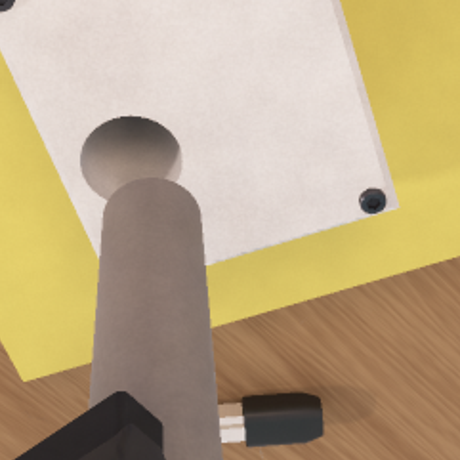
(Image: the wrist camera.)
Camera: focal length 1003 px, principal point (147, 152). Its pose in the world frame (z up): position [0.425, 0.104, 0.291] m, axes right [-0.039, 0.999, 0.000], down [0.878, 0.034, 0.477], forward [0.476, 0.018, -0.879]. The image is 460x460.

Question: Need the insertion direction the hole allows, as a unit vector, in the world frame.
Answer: [0.00, 0.00, -1.00]

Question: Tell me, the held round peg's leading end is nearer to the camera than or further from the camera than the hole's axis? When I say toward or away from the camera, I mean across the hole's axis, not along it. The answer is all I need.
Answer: Nearer

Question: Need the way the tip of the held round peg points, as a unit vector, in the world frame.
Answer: [0.00, 0.00, -1.00]

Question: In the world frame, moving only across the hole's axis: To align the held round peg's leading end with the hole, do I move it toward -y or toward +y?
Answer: -y

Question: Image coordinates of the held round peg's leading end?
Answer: (151, 220)

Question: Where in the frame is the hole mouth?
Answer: (131, 161)

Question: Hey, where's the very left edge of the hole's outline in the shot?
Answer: (80, 161)

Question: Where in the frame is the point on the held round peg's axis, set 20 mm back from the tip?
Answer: (152, 282)

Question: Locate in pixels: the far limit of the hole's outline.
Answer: (131, 205)

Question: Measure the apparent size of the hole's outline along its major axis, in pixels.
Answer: 103

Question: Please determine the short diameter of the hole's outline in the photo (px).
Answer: 89

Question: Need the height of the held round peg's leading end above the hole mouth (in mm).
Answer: 31.4

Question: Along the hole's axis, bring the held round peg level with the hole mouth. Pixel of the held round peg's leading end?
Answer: (151, 143)
